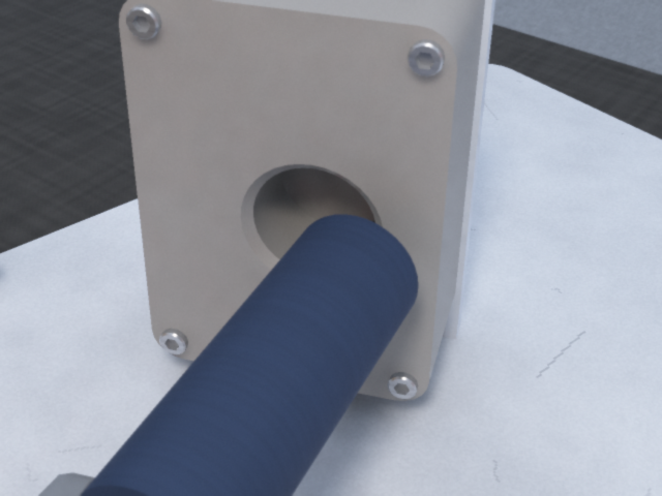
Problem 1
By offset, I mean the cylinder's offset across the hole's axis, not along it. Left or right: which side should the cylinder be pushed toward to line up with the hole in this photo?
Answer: left
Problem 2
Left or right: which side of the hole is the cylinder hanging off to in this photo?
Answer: right
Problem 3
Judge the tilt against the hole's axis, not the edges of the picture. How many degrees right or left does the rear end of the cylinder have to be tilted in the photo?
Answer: 8.8° right.
